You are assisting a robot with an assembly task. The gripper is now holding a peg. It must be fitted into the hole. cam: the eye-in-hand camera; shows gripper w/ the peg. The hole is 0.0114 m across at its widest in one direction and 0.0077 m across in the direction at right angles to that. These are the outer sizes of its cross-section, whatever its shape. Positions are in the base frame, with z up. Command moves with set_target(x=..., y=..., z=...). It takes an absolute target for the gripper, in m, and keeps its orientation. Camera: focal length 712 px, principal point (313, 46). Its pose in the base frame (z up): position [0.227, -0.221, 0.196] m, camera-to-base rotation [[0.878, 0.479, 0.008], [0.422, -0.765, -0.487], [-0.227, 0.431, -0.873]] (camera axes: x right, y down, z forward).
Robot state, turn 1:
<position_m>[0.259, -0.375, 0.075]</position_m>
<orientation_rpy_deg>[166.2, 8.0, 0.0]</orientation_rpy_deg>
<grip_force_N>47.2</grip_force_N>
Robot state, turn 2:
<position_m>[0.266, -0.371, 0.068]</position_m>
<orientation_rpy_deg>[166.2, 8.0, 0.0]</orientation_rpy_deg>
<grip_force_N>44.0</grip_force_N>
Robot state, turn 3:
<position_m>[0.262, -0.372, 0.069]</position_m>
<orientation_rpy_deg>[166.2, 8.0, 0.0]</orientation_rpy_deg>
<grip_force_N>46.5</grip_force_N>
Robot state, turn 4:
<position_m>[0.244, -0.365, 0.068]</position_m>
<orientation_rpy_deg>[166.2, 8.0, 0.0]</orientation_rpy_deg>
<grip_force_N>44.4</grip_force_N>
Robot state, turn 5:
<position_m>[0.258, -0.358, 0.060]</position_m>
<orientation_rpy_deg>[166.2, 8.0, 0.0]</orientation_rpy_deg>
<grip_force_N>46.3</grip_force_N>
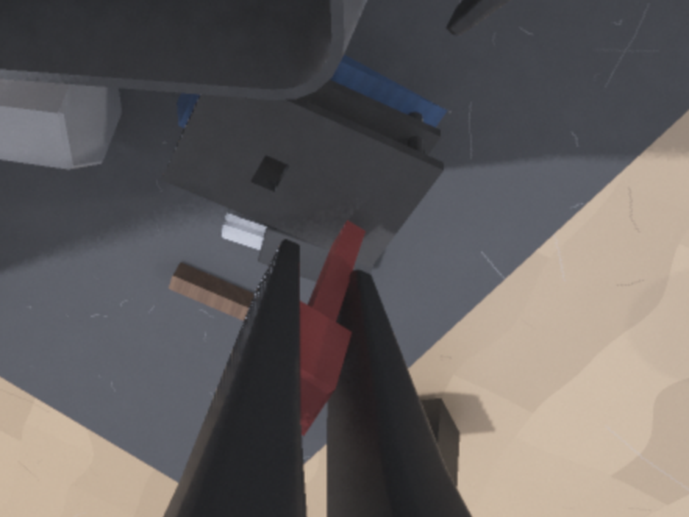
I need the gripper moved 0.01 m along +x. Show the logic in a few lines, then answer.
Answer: Now at [0.258, -0.358, 0.060]
Move by [0.010, 0.000, 0.000]
x: 0.258 + 0.010 = 0.268
y: -0.358 + 0.000 = -0.358
z: 0.060 + 0.000 = 0.060
So: set_target(x=0.268, y=-0.358, z=0.060)
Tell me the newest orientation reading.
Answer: [166.2, 8.0, 0.0]
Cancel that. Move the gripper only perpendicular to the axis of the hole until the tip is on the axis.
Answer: set_target(x=0.228, y=-0.350, z=0.064)
